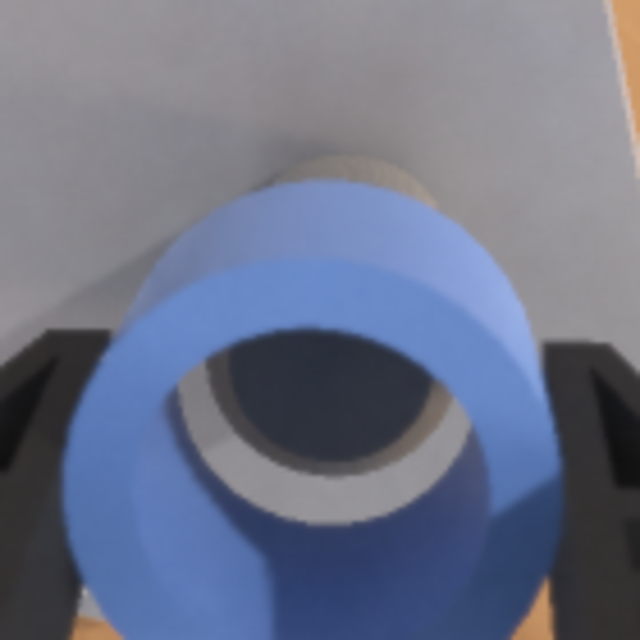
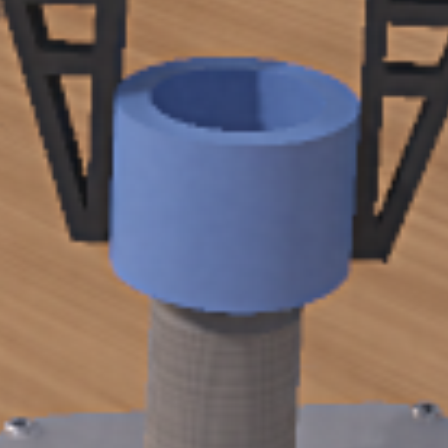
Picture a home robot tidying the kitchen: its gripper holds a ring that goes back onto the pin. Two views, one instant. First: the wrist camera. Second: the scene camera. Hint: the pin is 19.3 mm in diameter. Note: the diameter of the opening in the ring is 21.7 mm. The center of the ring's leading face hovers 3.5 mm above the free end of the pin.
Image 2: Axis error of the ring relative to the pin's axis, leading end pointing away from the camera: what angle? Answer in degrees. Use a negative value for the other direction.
0
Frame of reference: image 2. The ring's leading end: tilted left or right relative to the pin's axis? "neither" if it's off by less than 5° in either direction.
neither
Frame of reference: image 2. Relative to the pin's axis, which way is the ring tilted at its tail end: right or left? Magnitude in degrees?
0°
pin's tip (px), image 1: (331, 365)
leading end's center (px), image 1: (327, 383)
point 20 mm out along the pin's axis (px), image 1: (317, 466)
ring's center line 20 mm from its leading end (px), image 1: (312, 489)
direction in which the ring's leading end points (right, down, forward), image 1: [0.05, -0.21, 0.98]
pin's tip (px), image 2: (227, 288)
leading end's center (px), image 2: (229, 261)
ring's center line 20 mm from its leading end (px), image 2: (236, 111)
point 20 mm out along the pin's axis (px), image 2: (235, 138)
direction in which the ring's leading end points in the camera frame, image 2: [-0.04, 0.96, 0.27]
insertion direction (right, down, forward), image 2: [-0.05, 0.96, 0.27]
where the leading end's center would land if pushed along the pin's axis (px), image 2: (228, 287)
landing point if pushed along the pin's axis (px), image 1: (329, 367)
